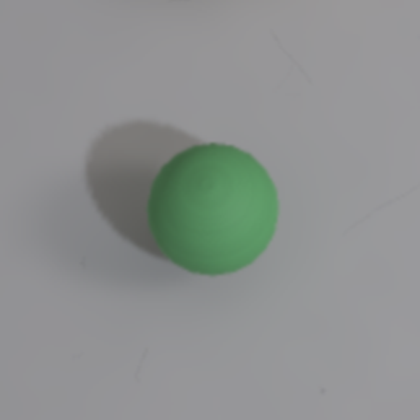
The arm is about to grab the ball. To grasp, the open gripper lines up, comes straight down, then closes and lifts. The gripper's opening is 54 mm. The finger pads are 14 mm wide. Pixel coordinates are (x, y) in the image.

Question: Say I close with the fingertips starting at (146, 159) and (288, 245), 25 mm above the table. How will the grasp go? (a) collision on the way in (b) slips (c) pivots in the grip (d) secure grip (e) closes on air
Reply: d
